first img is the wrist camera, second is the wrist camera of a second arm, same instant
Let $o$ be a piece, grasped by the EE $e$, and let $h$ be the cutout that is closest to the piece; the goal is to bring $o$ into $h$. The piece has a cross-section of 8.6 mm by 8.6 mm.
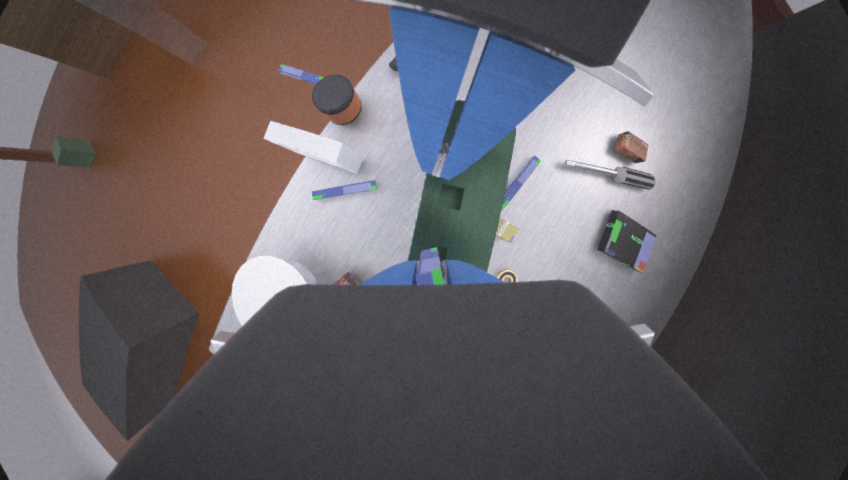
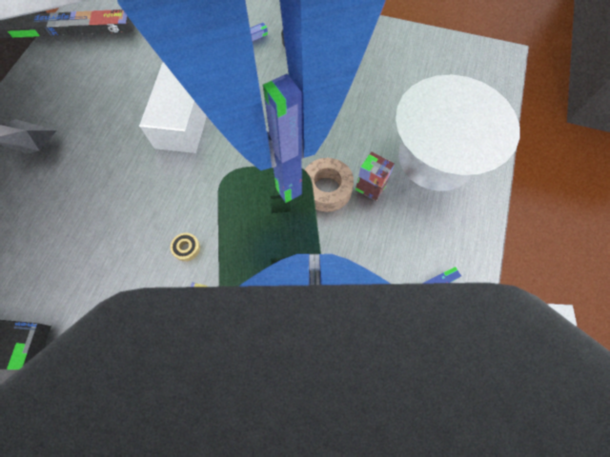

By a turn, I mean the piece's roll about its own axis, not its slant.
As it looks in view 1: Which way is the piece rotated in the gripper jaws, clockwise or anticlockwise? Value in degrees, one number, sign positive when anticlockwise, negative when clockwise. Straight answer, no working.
12.4
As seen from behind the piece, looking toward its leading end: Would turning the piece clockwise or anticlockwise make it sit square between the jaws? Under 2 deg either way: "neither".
clockwise
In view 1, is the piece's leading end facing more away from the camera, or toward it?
away
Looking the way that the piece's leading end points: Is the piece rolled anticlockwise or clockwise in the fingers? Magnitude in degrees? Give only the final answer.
12.4 deg anticlockwise
